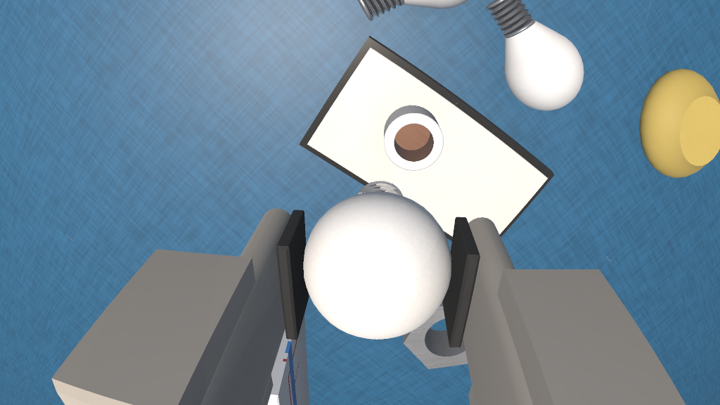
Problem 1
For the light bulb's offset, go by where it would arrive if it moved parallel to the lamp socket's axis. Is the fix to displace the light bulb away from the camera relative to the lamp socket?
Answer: No

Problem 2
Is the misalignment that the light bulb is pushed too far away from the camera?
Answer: Yes

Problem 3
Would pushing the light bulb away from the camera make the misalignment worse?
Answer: Yes

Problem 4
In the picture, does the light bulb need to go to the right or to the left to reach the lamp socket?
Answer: It needs to go to the right.
